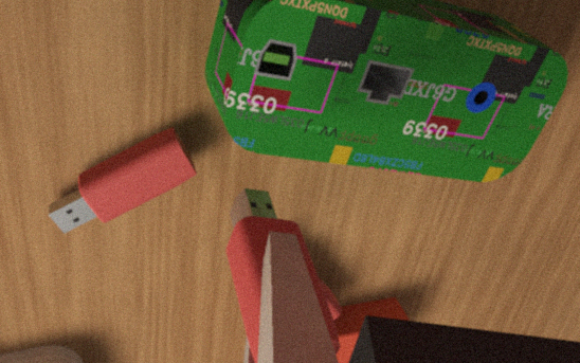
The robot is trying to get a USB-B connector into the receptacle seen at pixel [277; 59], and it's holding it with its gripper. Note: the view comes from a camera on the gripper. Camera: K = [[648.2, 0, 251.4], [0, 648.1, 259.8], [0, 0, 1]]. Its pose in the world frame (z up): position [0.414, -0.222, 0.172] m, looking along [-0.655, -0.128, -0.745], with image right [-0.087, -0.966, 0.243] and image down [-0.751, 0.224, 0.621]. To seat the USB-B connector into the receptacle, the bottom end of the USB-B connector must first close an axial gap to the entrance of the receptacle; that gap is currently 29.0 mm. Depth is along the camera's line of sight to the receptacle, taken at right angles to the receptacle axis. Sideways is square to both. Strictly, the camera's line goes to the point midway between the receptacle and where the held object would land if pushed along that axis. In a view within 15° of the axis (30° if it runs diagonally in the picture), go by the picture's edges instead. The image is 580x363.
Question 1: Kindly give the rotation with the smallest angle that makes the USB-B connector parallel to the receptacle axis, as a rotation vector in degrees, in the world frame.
[3, 6, 0]
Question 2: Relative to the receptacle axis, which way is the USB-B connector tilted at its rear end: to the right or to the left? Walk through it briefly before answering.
Leading end at [251, 201]
10 mm back along its center line: [260, 231]
If it were straight, that would be at [262, 227]
The difference has a component of 4.0 px to the left
At about 4.71 px/mm, that's 4.0 / 4.71 = 0.8 mm
Its rear end leans asin(0.8 / 10) = 5° that way, so its leading end points to the right
Answer: left
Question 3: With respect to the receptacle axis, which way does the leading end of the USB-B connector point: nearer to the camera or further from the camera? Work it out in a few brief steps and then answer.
If it were straight, the USB-B connector would be seen about 37° from end-on
It's seen about 42° from end-on
Its rear end leans 42 - 37 = 5° further from the camera, so its leading end points nearer to the camera
Answer: nearer
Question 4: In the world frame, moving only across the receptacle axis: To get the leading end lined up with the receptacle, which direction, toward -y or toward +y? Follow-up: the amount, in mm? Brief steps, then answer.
Move to the right ≈ 21.0 mm, along [0.36, -0.93, 0.00]
Move further from the camera ≈ -11.4 mm, along [-0.93, -0.36, 0.00]
y: 21.0 × -0.93 + -11.4 × -0.36 = -15.4 mm
Answer: -y, 15.4 mm
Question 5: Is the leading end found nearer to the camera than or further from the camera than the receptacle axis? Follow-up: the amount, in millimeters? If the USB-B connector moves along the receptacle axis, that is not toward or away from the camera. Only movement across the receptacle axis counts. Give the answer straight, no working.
further, 11.4 mm
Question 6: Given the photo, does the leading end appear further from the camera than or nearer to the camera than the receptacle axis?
further
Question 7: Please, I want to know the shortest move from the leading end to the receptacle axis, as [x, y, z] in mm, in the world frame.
[18.2, -15.5, 0.0]
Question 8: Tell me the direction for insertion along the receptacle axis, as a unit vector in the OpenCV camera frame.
[-0.24, -0.62, 0.74]
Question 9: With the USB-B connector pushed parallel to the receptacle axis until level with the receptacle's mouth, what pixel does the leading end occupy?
[223, 138]
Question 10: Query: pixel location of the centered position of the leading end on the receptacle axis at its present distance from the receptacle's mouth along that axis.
[315, 114]
